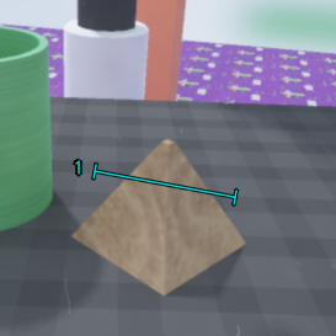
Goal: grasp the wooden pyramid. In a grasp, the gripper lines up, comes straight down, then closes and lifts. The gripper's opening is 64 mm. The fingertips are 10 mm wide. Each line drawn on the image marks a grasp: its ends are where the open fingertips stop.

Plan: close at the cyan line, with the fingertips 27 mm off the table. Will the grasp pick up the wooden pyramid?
No
